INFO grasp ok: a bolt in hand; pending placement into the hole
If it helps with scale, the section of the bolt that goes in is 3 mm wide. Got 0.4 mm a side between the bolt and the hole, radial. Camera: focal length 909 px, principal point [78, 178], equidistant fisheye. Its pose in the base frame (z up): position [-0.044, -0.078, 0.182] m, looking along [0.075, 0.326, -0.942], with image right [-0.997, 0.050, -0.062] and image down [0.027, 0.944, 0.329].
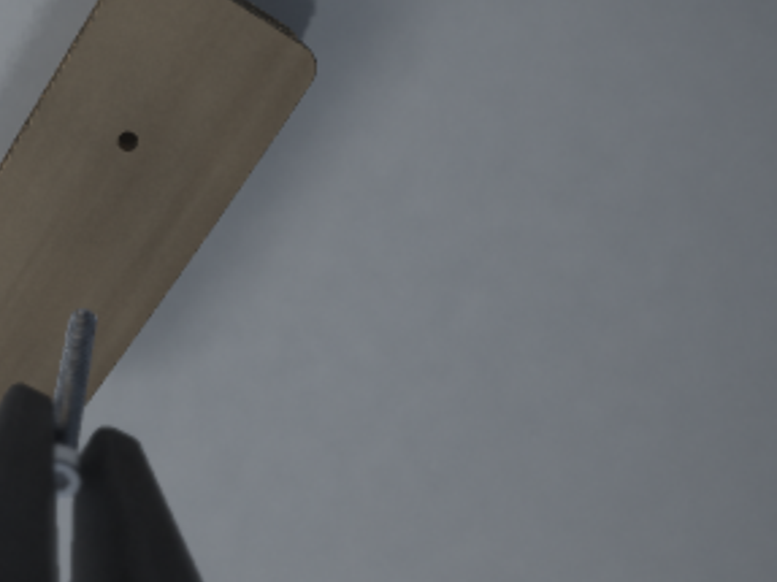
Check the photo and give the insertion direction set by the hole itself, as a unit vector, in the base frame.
[0.00, 0.00, -1.00]
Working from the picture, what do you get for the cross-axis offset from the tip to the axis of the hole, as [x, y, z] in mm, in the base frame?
[-3.9, 2.3, 0.0]
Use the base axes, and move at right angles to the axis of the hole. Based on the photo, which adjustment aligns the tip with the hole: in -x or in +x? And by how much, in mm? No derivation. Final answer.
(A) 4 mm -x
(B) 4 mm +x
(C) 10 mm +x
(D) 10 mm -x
A
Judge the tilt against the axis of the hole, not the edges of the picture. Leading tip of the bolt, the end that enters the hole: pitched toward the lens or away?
Toward the lens
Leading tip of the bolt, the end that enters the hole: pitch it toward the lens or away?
Away
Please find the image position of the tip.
[83, 319]
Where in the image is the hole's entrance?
[127, 141]
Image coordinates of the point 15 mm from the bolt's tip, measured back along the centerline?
[69, 401]
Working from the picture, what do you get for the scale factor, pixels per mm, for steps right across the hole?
5.4
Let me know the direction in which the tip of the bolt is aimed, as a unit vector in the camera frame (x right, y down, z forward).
[0.09, -0.38, 0.92]
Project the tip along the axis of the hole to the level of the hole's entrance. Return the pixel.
[106, 130]
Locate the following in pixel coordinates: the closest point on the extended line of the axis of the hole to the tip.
[120, 337]
